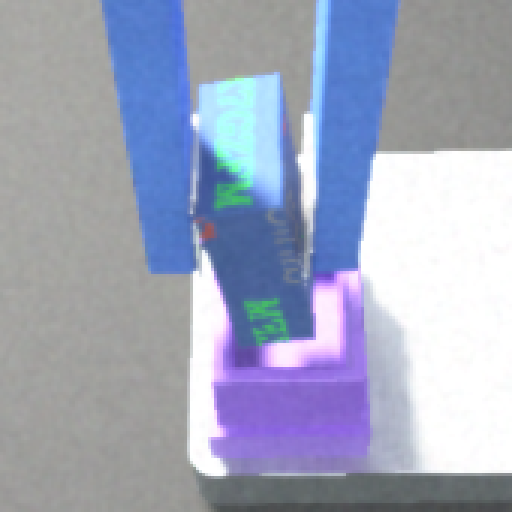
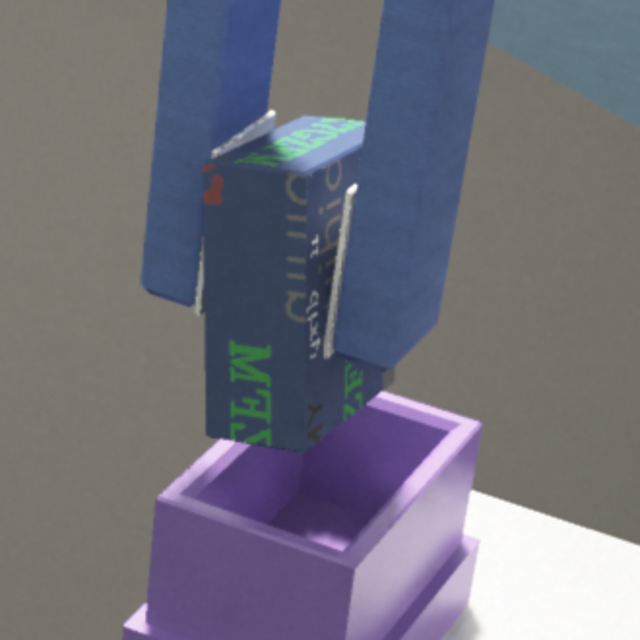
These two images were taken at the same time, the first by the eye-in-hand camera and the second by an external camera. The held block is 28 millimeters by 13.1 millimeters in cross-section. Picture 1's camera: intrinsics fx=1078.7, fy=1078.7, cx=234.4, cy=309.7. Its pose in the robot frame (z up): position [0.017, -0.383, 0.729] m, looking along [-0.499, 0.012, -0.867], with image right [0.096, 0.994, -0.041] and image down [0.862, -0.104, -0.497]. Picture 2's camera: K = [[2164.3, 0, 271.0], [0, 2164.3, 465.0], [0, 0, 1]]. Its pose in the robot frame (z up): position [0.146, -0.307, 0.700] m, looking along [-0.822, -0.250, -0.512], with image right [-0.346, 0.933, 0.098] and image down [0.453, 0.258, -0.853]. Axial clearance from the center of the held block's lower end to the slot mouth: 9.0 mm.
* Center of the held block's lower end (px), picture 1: [276, 278]
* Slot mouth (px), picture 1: [286, 278]
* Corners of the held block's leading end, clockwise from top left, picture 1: [240, 222], [311, 213], [316, 341], [239, 349]
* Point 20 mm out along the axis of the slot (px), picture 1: [286, 216]
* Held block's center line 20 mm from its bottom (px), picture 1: [255, 203]
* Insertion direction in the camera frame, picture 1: [0.04, 0.50, 0.87]
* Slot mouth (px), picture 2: [326, 457]
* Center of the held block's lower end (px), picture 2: [303, 410]
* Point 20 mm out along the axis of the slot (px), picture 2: [344, 319]
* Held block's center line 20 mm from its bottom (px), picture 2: [304, 255]
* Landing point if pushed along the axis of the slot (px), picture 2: [295, 471]
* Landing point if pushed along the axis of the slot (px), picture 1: [277, 304]
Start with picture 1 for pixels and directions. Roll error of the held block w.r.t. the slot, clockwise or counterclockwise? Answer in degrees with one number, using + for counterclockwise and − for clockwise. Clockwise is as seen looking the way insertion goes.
0
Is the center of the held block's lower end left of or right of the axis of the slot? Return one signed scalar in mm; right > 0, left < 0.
-2
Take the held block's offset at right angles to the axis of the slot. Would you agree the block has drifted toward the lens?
Yes
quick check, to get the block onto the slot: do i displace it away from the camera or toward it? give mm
away from the camera, 6 mm
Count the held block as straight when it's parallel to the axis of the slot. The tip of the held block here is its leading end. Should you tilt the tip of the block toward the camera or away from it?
away
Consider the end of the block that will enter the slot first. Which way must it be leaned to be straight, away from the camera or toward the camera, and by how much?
Away from the camera, 6°
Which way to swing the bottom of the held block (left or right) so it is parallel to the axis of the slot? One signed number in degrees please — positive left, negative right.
9
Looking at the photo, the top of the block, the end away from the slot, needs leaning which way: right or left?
right
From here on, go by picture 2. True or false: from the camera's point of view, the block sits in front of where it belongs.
True
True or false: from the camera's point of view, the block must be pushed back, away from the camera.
True
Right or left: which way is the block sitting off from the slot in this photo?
left
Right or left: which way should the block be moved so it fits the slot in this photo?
right
